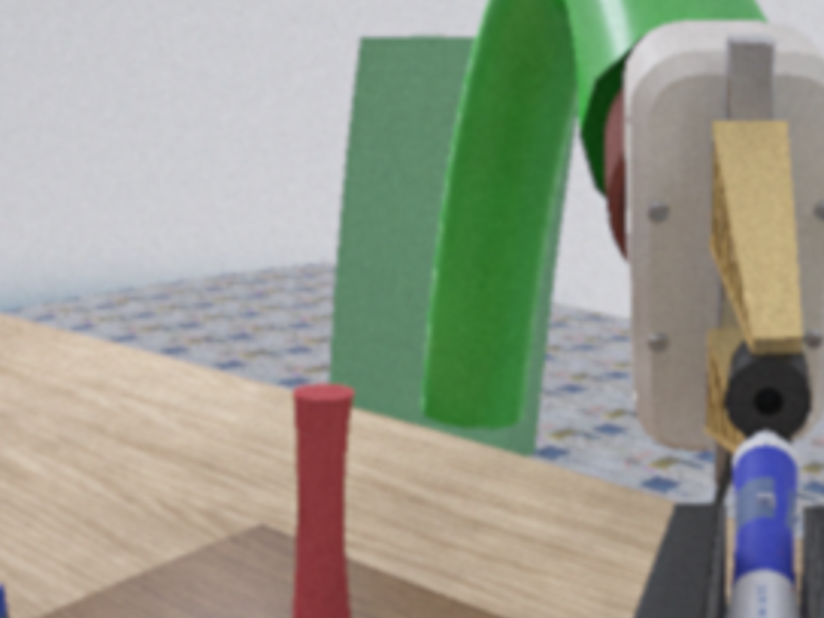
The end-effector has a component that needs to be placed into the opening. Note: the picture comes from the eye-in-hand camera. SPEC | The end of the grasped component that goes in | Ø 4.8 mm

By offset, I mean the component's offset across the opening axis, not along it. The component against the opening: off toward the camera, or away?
away
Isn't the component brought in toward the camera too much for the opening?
No
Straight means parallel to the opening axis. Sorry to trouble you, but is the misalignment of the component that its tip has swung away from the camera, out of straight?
No
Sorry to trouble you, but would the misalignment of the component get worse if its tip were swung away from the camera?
No
